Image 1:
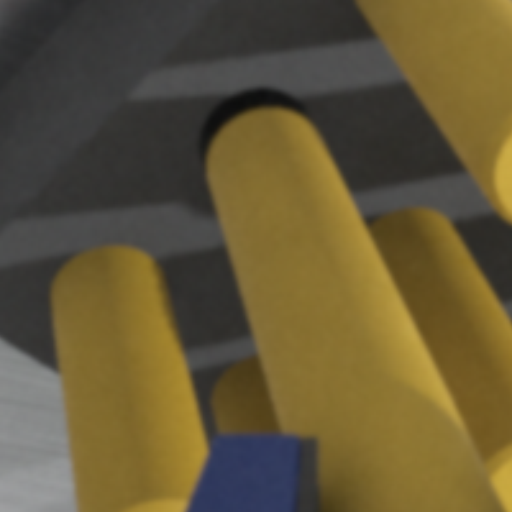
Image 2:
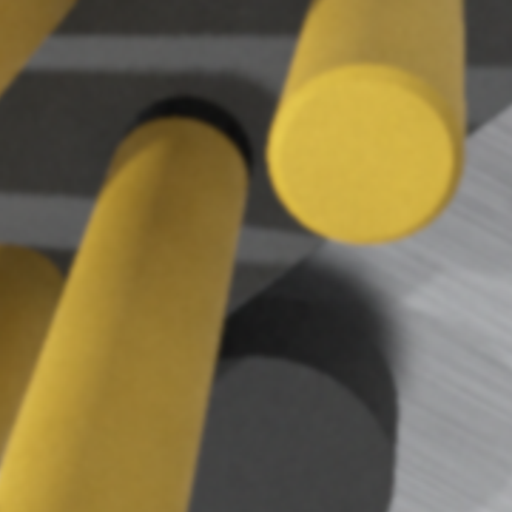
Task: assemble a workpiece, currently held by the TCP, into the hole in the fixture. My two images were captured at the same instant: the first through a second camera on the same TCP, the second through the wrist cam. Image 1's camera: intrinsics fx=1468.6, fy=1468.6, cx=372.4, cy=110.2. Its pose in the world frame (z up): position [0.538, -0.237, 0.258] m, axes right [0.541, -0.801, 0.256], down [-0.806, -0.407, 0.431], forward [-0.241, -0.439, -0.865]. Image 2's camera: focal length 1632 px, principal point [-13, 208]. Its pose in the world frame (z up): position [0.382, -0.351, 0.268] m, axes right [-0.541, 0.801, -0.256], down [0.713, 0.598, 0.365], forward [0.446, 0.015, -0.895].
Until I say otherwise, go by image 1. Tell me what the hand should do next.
Swing the workpiece's rear end 5.1 degrees away from the camera, pivoting on its tip. Then push it straight in.
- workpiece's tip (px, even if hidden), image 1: [265, 161]
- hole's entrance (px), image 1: [257, 141]
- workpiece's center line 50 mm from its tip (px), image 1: [325, 314]
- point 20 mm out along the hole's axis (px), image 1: [282, 200]
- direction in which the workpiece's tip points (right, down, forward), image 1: [-0.22, -0.36, 0.91]
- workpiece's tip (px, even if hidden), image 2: [179, 177]
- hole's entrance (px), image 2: [186, 159]
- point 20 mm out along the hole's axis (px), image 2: [164, 210]
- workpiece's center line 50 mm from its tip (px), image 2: [126, 367]
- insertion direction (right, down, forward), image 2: [0.26, -0.37, 0.90]
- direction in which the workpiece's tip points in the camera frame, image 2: [0.22, -0.44, 0.87]
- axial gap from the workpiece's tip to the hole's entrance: 7 mm
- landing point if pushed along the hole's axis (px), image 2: [186, 160]
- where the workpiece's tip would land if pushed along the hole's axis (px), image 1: [257, 140]
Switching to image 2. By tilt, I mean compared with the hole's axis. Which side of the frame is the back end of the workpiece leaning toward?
Right
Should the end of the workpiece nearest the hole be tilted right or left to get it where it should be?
right
